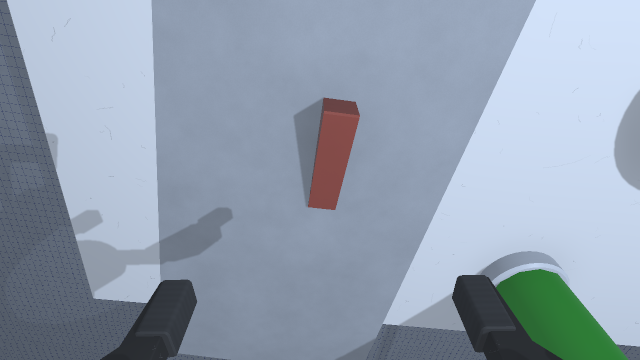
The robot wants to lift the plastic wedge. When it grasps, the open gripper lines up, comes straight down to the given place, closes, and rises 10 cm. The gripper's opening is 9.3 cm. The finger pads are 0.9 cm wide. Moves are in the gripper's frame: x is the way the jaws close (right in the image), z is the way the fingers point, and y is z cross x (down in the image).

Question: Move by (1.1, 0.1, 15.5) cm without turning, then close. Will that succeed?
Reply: Yes.

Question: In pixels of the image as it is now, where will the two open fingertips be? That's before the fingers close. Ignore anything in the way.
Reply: (274, 131) and (396, 128)
